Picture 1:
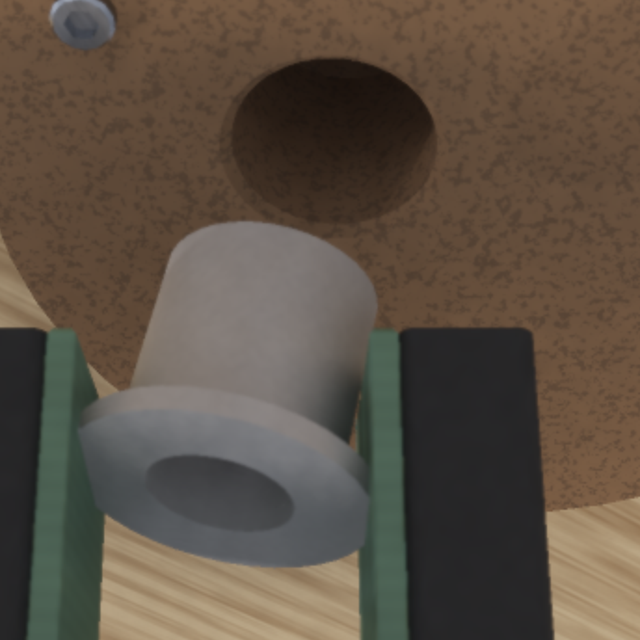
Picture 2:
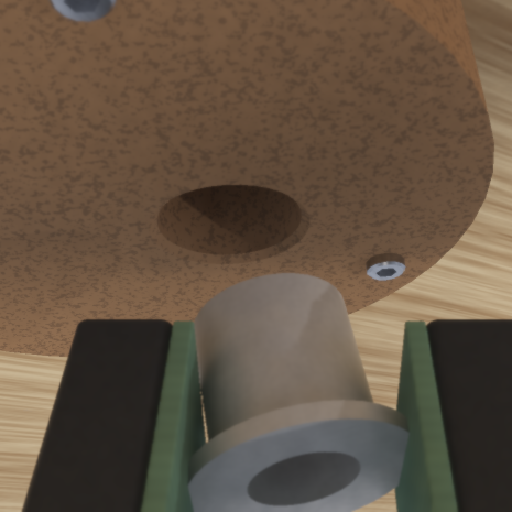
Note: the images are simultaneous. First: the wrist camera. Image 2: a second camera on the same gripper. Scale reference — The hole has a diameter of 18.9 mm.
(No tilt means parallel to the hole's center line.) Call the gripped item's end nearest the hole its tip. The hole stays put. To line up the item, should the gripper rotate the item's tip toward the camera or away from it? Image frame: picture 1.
Rotate the tip 11.5° away from the camera.
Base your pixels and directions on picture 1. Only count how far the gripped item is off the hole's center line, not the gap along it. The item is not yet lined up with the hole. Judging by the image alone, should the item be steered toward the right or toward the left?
Toward the right
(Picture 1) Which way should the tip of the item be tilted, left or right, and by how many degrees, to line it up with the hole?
Left, 6.2 degrees
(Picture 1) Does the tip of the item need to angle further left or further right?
Further left
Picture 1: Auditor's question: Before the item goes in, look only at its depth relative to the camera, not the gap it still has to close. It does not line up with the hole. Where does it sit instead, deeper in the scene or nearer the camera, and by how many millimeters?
Deeper in the scene, 3.8 mm
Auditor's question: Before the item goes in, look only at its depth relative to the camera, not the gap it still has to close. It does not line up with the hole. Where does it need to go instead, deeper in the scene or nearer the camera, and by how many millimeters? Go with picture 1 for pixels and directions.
Nearer the camera, 3.8 mm
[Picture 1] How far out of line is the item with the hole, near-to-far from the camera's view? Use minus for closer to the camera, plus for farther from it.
+3.8 mm
